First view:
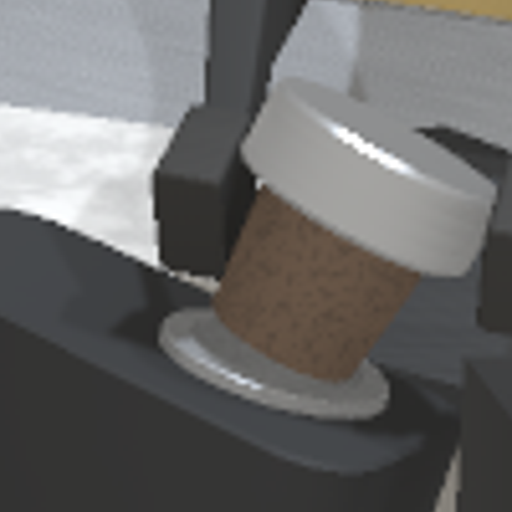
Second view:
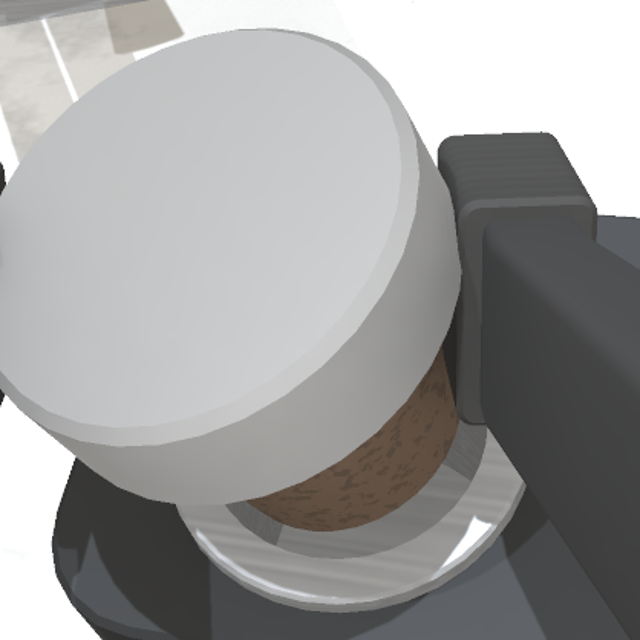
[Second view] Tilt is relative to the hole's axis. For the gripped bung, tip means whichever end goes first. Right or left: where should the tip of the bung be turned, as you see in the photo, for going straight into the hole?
left
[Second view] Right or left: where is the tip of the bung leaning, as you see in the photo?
right
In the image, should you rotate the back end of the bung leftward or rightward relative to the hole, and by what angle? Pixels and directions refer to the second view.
Rightward, 11.4°
